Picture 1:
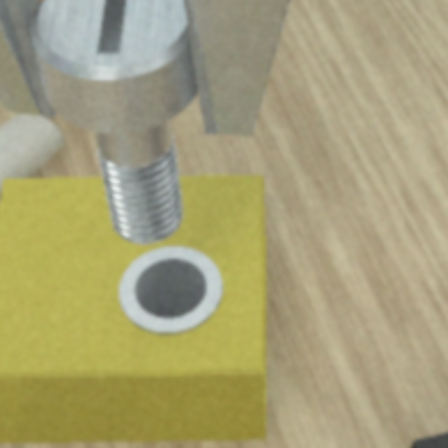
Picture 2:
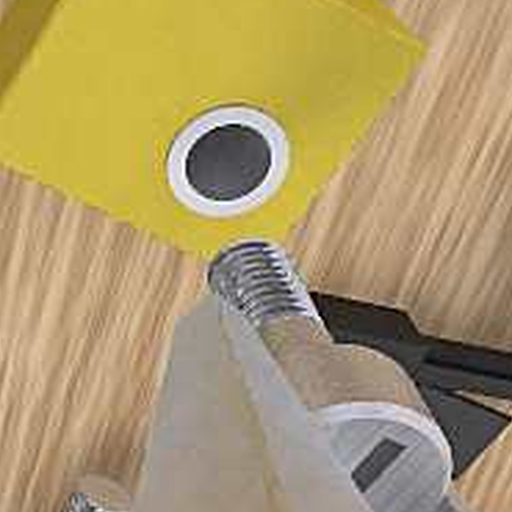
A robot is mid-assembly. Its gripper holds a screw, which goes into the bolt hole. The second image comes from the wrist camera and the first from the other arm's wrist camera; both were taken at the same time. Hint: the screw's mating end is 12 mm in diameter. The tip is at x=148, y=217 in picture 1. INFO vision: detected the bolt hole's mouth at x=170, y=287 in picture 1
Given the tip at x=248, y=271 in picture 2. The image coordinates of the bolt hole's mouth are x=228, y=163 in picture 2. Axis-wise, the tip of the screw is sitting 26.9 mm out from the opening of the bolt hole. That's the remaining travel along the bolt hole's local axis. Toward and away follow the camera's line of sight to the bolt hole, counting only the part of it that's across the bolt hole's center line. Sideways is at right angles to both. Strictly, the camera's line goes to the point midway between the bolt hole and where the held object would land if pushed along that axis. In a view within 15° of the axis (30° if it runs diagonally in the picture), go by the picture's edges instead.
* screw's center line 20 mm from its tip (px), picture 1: x=134, y=136
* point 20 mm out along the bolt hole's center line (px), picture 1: x=160, y=222
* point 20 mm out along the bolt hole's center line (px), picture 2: x=260, y=226
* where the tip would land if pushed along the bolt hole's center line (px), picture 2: x=206, y=181
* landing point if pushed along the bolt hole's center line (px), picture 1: x=163, y=307

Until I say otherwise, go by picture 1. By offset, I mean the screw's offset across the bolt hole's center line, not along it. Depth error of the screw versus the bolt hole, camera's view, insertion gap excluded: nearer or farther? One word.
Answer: nearer

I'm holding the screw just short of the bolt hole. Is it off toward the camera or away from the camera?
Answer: It's off toward the camera.

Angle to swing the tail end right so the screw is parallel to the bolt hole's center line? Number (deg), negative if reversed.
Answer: 0

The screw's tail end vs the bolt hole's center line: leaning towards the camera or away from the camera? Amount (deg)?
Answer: 0 degrees

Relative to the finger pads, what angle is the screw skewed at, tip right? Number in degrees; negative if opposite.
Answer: -3

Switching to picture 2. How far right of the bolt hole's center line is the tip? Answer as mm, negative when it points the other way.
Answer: -4.1

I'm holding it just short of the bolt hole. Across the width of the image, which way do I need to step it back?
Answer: To the right.

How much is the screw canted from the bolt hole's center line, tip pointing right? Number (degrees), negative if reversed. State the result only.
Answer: 0
